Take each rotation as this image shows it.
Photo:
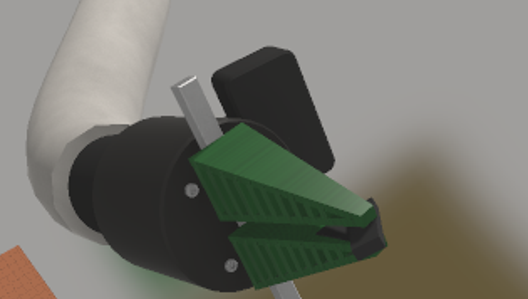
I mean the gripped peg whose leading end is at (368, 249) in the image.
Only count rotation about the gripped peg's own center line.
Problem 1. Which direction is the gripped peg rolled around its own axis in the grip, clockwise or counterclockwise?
counterclockwise

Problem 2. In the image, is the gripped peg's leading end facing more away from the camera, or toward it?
toward

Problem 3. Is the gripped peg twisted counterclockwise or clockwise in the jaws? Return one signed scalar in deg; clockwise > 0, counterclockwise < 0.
-10
